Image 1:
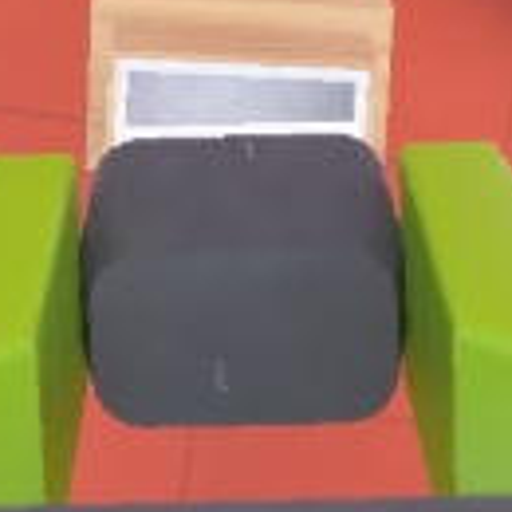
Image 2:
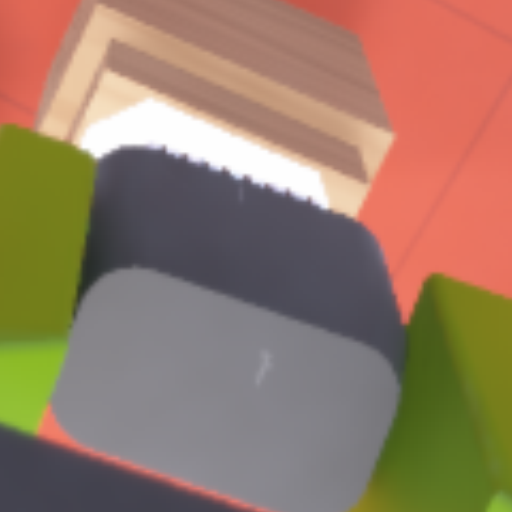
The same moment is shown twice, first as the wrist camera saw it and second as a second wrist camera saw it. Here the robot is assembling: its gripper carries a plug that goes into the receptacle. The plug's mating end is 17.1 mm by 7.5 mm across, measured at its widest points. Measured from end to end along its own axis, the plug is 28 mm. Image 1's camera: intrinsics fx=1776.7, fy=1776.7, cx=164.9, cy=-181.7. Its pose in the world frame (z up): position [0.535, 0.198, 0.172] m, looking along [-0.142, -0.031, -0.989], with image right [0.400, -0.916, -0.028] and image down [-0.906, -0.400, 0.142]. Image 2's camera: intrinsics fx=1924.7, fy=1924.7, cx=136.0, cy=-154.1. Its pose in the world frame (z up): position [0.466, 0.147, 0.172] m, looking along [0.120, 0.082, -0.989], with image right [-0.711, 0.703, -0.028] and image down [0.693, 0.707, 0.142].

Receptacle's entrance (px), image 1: [239, 124]
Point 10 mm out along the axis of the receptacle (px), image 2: [208, 244]
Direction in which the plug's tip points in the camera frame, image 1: [0.03, -0.14, 0.99]
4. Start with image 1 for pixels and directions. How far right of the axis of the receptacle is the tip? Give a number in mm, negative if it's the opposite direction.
-0.3
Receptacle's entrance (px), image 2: [206, 195]
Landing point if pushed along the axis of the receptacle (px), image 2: [215, 182]
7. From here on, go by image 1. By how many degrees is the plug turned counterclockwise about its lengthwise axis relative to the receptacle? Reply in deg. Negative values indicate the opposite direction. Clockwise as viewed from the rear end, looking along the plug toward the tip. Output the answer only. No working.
5
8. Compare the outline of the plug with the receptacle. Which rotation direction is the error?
Counterclockwise
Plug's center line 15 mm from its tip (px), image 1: [240, 253]
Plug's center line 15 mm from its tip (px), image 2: [220, 304]
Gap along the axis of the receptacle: 7.9 mm
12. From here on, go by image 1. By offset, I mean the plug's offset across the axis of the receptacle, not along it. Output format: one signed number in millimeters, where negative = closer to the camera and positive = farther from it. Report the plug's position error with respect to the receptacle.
1.1
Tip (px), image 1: [238, 173]
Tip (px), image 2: [217, 219]
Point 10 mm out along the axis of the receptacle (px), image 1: [241, 168]
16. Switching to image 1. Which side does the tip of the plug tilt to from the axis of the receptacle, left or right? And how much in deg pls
0 deg
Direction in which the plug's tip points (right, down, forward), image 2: [0.03, -0.14, 0.99]
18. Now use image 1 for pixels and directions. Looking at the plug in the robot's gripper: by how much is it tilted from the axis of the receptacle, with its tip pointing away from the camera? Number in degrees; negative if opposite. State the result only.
0
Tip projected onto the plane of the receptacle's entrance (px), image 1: [236, 138]
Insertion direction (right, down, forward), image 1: [0.03, -0.14, 0.99]
